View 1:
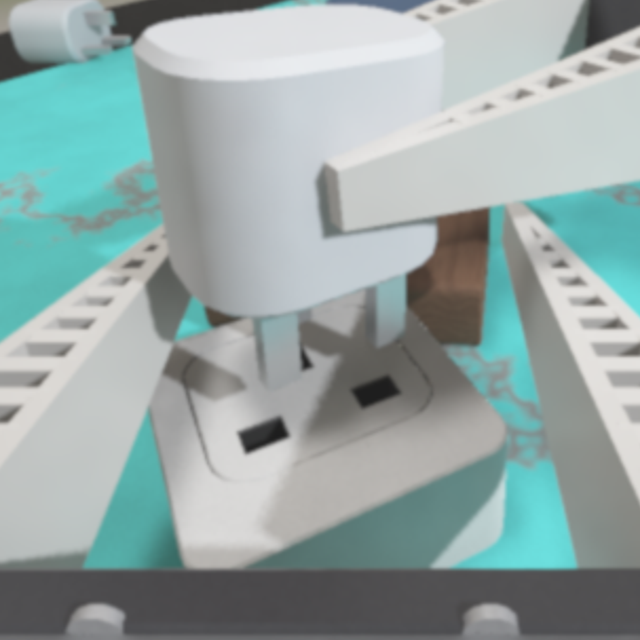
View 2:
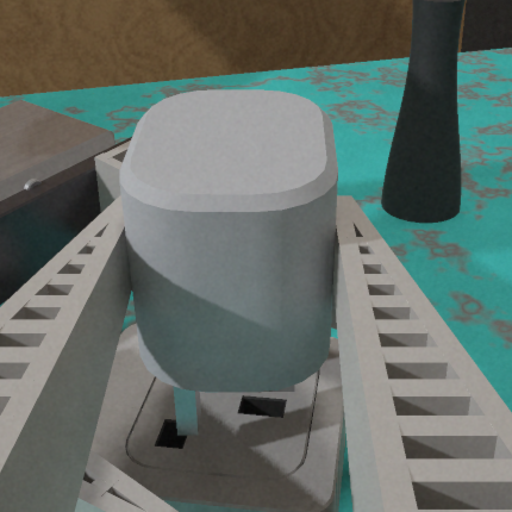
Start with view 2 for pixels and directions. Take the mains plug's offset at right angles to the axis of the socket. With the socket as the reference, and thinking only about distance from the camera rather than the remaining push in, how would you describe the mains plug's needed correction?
Further from the camera
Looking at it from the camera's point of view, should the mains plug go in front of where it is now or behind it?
behind
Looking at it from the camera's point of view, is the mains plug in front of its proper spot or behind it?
front
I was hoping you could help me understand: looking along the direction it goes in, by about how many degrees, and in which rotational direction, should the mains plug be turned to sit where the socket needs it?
8° clockwise
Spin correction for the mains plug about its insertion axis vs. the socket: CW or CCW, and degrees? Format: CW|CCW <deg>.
CW 8
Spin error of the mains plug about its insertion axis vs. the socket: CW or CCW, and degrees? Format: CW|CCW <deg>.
CCW 8
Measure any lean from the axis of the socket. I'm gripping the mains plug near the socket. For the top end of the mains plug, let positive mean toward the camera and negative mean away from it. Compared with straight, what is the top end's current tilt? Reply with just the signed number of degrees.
4
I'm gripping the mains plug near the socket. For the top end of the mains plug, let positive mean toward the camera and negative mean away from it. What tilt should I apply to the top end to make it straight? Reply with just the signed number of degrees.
-4
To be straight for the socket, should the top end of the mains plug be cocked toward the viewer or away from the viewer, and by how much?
Away from the viewer, 4°
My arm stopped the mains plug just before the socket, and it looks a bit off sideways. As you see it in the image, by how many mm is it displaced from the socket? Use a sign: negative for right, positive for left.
-2.6 mm
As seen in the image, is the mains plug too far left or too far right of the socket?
Too far right
